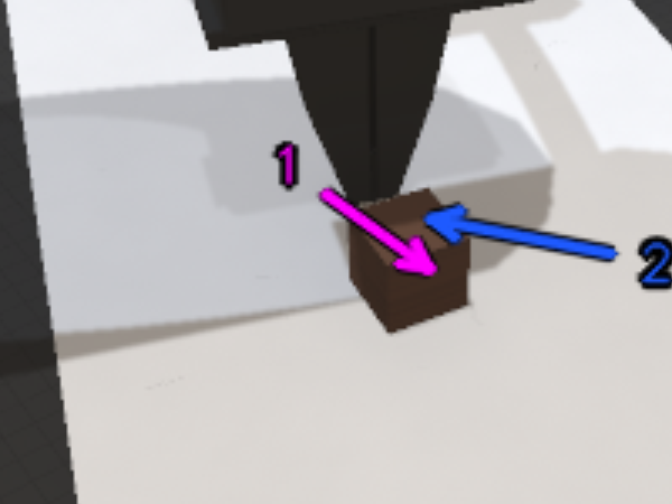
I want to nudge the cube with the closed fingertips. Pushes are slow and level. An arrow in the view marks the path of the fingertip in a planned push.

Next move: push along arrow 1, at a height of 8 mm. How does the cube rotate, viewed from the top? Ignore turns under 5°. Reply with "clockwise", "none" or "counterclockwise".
clockwise
